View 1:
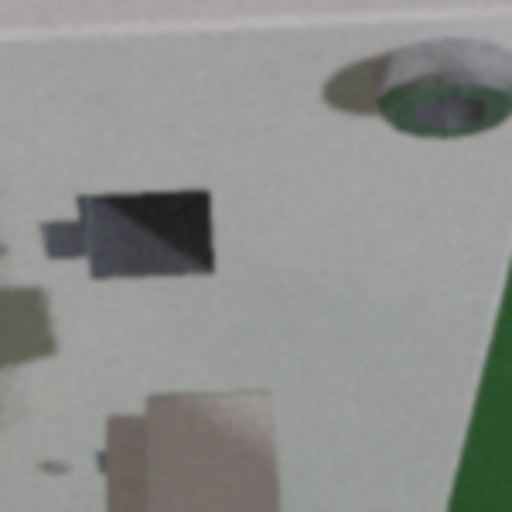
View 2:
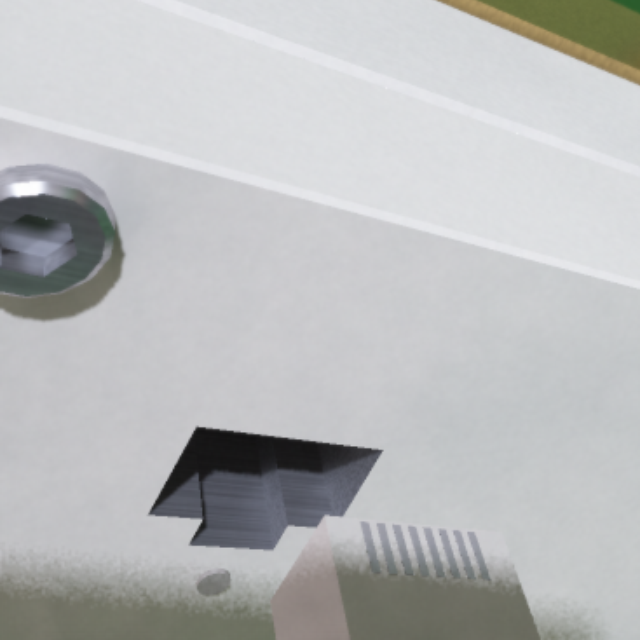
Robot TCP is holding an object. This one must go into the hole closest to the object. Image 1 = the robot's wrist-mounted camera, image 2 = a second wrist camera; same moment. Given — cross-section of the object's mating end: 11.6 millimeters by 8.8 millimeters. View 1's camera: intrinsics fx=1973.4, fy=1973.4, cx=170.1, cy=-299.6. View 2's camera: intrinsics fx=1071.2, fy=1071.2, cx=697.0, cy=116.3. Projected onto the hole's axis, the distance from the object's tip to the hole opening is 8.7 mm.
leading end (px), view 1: (211,425)
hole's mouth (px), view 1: (148,236)
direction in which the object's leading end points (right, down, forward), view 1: [-0.02, -0.80, 0.60]
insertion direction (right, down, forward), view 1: [-0.03, -0.80, 0.60]
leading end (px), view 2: (390,561)
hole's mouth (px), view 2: (270,481)
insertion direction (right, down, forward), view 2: [-0.43, -0.48, 0.76]
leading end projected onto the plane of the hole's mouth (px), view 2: (362,455)
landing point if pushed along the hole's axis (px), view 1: (204,266)
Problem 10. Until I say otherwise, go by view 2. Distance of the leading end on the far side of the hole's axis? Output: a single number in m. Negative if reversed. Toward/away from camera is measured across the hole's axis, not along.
0.000
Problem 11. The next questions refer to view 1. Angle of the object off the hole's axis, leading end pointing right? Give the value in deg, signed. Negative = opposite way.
+0.8
